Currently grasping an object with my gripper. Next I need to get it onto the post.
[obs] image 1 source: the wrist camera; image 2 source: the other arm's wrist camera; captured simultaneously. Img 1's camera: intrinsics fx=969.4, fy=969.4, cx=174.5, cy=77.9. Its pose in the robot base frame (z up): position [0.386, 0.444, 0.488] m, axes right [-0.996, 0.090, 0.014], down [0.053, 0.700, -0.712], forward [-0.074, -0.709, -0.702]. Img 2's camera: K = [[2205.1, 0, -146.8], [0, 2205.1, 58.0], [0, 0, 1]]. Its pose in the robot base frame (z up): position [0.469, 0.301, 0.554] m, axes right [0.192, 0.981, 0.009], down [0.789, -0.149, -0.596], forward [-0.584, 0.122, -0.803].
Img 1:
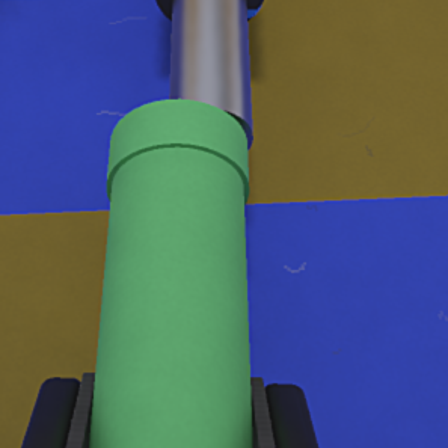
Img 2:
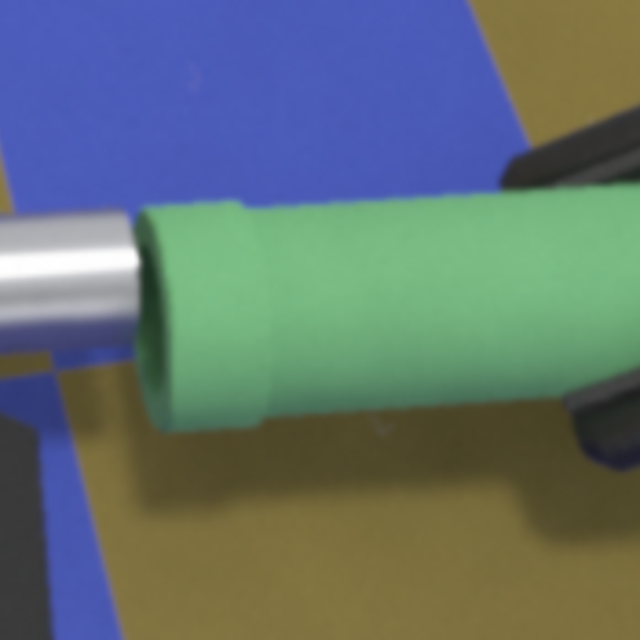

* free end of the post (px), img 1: (210, 138)
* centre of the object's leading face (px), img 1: (178, 145)
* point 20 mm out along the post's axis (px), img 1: (210, 248)
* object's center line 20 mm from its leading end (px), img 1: (175, 256)
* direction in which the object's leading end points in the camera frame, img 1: [0.02, -0.70, 0.71]
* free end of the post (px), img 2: (125, 275)
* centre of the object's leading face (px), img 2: (149, 319)
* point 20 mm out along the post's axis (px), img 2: (338, 261)
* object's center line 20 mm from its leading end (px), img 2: (365, 305)
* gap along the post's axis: 2 mm
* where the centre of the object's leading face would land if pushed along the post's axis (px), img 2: (133, 320)
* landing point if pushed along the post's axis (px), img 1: (179, 138)

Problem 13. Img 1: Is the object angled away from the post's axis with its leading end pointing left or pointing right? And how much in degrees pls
0 degrees

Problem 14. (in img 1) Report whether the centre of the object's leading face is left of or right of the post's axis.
left

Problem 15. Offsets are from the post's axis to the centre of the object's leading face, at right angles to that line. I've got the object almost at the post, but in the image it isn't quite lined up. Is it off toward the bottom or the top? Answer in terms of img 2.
bottom

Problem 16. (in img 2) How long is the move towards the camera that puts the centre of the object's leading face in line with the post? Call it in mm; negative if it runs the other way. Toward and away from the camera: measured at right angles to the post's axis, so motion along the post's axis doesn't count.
-2

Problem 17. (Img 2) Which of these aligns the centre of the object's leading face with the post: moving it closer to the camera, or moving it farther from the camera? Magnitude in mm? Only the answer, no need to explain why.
2 mm farther
